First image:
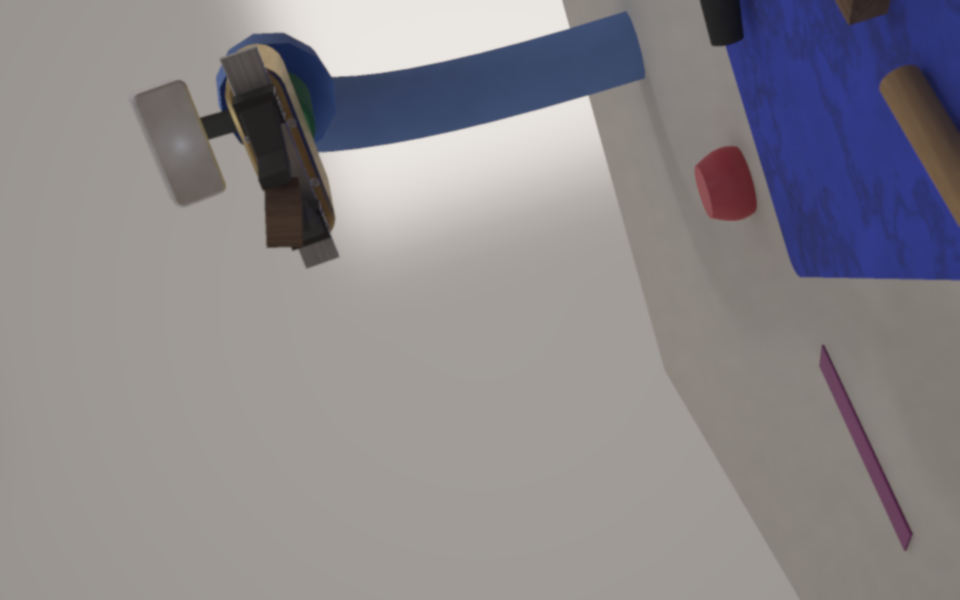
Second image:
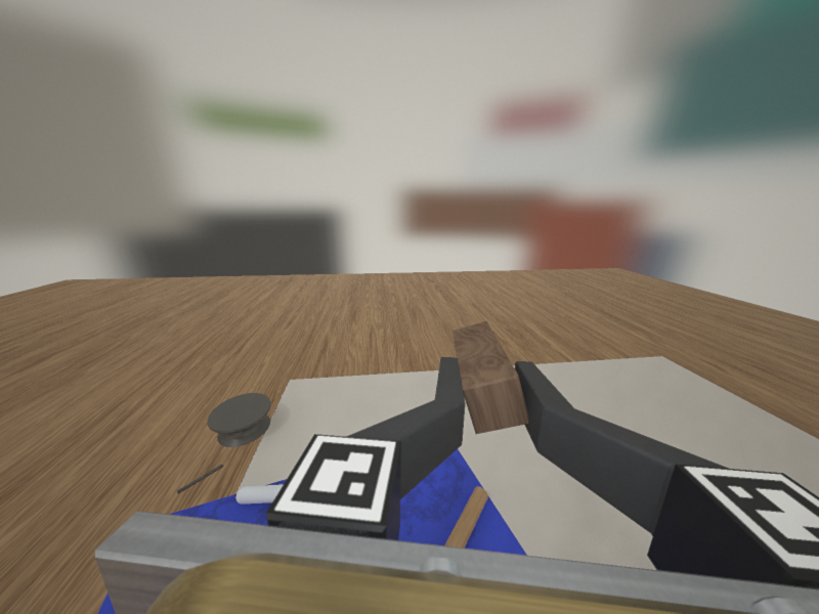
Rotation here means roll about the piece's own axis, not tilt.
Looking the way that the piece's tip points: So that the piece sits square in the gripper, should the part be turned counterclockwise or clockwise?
clockwise
